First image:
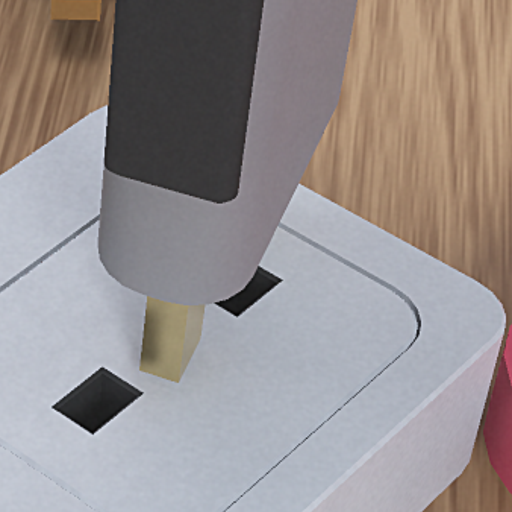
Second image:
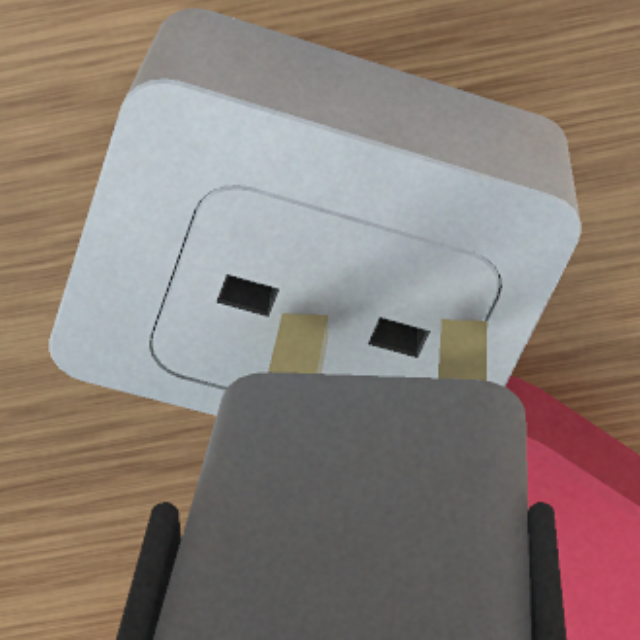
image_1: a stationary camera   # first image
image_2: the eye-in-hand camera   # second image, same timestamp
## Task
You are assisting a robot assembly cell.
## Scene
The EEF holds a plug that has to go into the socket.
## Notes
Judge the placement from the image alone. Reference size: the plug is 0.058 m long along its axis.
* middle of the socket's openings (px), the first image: (170, 341)
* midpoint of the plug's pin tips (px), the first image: (207, 284)
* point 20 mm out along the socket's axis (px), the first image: (188, 183)
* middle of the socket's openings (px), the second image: (324, 316)
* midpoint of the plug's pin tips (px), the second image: (385, 325)
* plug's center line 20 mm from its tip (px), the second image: (369, 445)
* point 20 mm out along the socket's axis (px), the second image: (307, 433)
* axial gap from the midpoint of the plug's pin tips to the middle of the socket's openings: 0.8 mm
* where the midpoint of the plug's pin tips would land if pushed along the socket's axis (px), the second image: (385, 321)
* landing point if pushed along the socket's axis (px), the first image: (206, 290)

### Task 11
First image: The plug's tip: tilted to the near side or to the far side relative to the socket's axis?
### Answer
far side

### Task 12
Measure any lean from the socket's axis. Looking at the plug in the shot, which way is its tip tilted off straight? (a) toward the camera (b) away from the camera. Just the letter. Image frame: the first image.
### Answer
b

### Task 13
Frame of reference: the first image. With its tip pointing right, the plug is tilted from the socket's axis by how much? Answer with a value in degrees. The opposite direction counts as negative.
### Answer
0

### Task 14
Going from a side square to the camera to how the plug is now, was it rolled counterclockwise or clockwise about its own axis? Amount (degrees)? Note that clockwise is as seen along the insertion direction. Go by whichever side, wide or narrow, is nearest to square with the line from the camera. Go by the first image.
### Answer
14° clockwise

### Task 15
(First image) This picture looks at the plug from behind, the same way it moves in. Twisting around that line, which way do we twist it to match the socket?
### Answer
Clockwise.

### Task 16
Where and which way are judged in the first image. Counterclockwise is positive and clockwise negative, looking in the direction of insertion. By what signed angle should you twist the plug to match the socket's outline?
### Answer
-19°

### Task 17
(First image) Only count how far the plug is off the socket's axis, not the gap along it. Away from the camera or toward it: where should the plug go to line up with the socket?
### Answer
Toward it

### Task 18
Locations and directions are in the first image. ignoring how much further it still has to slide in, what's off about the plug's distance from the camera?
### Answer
it's too far

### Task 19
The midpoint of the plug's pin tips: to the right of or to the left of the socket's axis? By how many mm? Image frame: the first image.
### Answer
2.9 mm right

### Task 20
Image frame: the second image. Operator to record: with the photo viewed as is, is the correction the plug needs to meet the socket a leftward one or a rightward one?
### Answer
Leftward

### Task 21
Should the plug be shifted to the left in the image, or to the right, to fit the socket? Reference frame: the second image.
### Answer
It should be shifted to the left.

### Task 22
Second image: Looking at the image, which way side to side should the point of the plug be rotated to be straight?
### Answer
Left

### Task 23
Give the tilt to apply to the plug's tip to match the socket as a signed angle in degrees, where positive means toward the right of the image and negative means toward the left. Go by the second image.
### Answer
-2°
